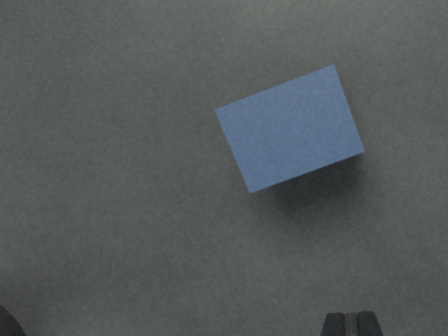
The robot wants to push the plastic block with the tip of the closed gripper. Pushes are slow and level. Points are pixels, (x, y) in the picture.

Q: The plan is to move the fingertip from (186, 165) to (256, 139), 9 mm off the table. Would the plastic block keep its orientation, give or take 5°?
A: Yes.
